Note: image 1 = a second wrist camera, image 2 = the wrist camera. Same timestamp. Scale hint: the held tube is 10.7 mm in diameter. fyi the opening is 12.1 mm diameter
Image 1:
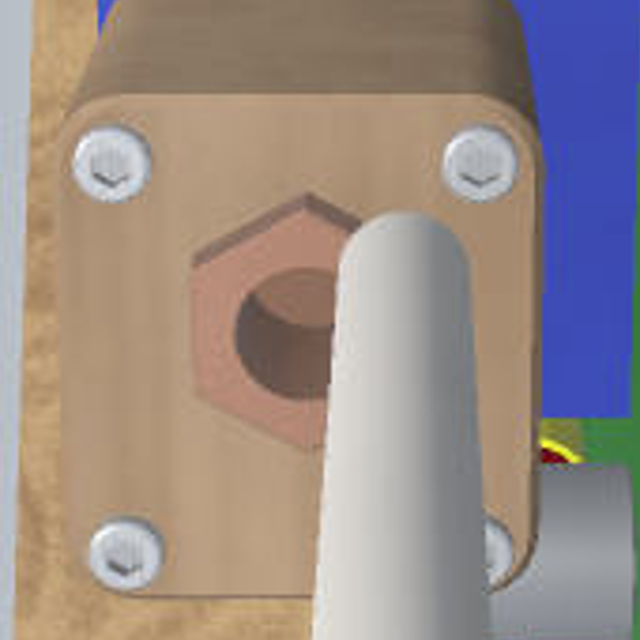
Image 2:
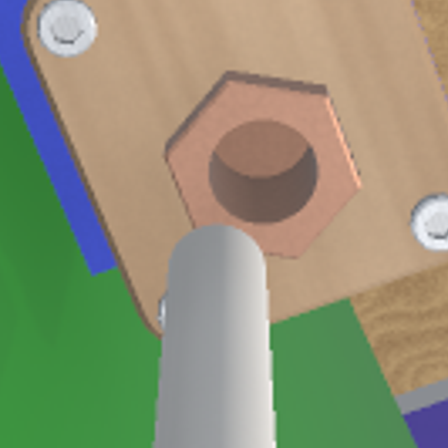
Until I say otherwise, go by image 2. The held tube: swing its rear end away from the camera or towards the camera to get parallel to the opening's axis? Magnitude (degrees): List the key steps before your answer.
If it were straight, the held tube would be seen about 21° from end-on
It's seen about 21° from end-on
Its rear end leans 21 - 21 = 0°
Answer: 0 degrees
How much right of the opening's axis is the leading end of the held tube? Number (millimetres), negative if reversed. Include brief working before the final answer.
Tip at x=216, y=270, opening at x=263, y=172
Gap along the axis ≈ 4.7 mm
Pushed straight in, it lands at x=217, y=255
Its miss has a component of 48.0 px left
Scale that way ≈ 9.07 px/mm
Offset = 48.0 / 9.07 = 5.3 mm
Answer: -5.3
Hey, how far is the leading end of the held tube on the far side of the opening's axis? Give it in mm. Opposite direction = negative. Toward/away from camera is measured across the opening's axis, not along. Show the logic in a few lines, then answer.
Image 2: tip at x=216, y=270, opening at x=263, y=172
Image 1: tip at x=404, y=273, opening at x=306, y=335
Let g be the gap along the axis, d the offset away from image 2's camera, and s the offset to the right in image 2
s ≈ -5.3 mm
In image 2 it looks 10.3 mm out along the axis: 0.31 g + 0.95 d + 0.04 s = 10.3
In image 1 it looks -5.7 mm out along the axis: 0.38 g - 0.9 d - 0.22 s = -5.7
Solving: g = 4.6 mm, d = 9.6 mm
Answer: +9.6
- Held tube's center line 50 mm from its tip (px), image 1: x=402, y=556
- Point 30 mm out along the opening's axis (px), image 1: x=290, y=491
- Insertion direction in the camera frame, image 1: [-0.02, -0.30, 0.95]
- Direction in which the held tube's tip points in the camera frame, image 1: [-0.02, -0.30, 0.95]
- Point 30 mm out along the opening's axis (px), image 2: x=269, y=269
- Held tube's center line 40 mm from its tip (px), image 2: x=214, y=430
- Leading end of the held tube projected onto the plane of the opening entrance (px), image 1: x=404, y=253
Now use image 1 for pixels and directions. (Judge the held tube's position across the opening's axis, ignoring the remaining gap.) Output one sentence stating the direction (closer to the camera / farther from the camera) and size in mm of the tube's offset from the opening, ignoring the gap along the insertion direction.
The tube is 7.7 mm closer to the camera.
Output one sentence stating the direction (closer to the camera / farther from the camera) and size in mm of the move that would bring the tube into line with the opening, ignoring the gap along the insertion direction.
Move it 7.7 mm farther from the camera.
